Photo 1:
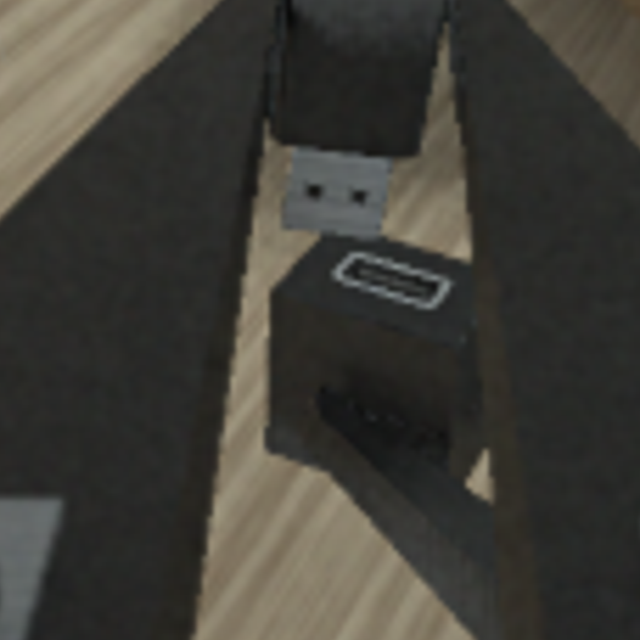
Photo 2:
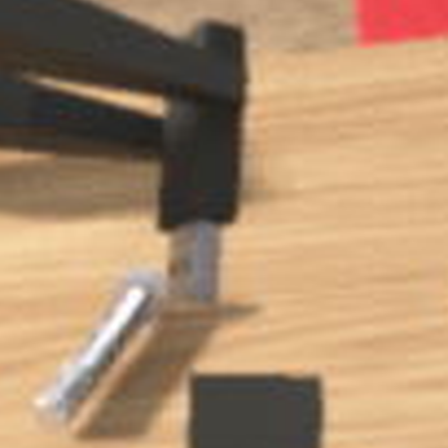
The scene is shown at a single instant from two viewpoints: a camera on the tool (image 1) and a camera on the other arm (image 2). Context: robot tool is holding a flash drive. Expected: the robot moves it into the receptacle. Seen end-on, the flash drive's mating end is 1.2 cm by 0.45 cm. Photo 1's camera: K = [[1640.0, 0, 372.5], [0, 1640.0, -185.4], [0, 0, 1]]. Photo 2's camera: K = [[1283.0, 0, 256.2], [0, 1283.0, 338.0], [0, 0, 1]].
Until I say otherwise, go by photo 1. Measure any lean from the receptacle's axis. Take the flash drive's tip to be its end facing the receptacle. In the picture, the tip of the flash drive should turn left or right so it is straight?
right

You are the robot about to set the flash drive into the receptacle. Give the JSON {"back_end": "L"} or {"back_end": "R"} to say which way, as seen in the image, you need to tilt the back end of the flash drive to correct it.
{"back_end": "L"}

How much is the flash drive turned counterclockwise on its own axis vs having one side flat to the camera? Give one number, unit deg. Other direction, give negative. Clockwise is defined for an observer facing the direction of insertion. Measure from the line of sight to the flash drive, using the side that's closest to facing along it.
5.3

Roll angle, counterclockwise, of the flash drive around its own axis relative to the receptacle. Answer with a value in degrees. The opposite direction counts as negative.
26.2

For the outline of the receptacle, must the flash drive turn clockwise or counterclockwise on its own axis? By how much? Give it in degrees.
clockwise, 26.2 degrees

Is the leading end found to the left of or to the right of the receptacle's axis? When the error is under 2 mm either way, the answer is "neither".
left

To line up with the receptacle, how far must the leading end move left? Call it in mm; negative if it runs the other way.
-8

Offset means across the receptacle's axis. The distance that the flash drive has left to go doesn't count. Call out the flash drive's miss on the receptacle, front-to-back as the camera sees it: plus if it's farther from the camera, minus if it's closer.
-9 mm

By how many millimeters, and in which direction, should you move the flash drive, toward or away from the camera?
9 mm away from the camera

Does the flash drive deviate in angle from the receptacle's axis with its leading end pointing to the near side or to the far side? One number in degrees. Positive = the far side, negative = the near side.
0.6
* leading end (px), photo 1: (329, 224)
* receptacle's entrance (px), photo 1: (391, 279)
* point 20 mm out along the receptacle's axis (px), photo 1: (399, 140)
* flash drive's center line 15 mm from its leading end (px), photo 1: (348, 114)
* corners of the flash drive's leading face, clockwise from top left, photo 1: (280, 208), (378, 220), (379, 241), (278, 229)
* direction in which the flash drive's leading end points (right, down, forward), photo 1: [-0.16, 0.93, 0.32]
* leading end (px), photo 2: (190, 305)
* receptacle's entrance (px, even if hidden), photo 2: (261, 389)
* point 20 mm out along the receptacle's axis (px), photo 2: (265, 256)
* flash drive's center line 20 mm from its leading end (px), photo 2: (199, 175)
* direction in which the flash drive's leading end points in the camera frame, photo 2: [-0.06, 0.99, -0.10]
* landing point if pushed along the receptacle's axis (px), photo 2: (186, 391)
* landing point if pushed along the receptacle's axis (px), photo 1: (325, 318)

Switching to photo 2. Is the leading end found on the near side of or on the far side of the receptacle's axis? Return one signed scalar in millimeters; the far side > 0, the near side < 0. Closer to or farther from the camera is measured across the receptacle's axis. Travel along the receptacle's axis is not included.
5

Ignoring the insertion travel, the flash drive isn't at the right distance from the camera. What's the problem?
It's too far from the camera.

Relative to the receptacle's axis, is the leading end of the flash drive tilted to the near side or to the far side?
far side

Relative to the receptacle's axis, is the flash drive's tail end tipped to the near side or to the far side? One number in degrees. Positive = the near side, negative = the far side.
6.1
